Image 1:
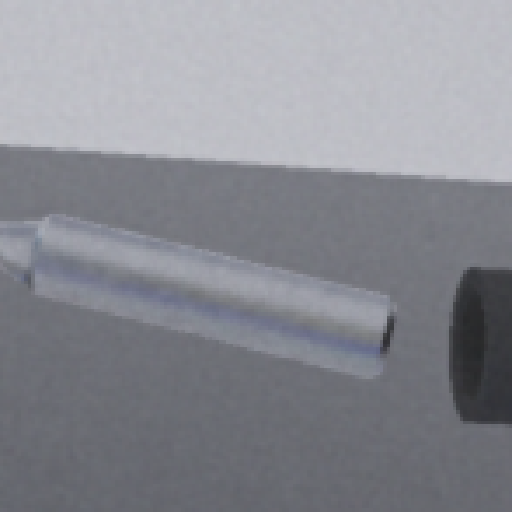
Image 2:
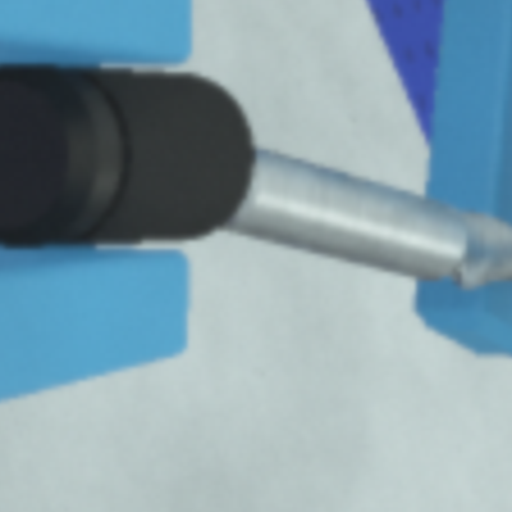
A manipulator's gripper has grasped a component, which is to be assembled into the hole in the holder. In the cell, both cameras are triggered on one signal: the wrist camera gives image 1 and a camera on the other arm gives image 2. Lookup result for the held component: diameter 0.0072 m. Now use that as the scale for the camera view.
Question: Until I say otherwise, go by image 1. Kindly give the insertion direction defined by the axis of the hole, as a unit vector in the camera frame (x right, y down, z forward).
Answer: [1.00, 0.06, 0.04]
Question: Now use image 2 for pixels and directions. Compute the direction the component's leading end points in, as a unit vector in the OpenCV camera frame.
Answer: [-0.58, -0.20, -0.79]
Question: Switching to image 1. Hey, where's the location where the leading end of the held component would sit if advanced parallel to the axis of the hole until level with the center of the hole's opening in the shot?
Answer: (462, 344)
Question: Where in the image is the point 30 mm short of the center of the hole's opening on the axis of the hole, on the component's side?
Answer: (115, 324)
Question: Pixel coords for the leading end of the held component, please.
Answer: (388, 339)
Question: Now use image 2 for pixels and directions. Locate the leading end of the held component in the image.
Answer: (218, 182)
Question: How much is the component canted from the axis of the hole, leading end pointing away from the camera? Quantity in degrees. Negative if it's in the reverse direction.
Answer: 10
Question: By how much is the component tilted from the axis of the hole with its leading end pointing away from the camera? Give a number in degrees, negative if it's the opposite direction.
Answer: 10
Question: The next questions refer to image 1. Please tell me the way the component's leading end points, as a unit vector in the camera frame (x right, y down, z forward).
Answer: [0.96, 0.23, -0.14]
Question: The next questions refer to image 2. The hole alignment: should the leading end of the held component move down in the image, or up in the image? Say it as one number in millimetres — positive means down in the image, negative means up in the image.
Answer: -2
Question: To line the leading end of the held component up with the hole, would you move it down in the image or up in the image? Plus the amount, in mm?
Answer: 2 mm up
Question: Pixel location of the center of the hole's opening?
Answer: (179, 156)
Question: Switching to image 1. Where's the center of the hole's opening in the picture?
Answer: (468, 344)
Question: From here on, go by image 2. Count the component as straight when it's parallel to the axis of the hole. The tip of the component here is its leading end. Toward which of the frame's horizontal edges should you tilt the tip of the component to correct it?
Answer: Toward the bottom edge
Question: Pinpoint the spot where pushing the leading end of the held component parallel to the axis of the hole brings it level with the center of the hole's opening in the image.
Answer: (178, 183)
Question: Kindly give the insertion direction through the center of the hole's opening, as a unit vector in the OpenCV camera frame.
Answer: [-0.43, -0.03, -0.90]
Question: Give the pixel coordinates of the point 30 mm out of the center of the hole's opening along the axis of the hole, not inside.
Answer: (349, 158)
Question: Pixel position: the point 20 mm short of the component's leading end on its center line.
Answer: (363, 222)
